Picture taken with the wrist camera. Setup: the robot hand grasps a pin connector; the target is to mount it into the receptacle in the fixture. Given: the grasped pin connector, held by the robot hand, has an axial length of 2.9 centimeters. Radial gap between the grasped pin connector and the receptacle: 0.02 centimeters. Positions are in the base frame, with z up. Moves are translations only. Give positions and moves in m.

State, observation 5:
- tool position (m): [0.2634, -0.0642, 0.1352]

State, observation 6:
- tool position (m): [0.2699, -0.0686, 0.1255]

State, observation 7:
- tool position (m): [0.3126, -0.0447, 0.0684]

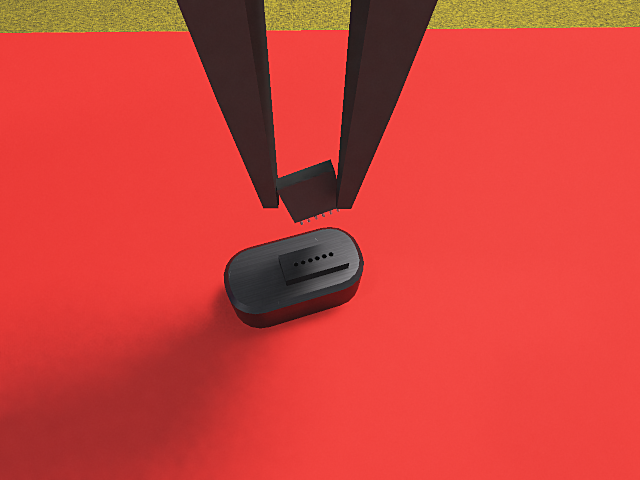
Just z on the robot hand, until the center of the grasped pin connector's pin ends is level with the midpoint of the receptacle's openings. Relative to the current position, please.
[0.0000, 0.0000, -0.0123]
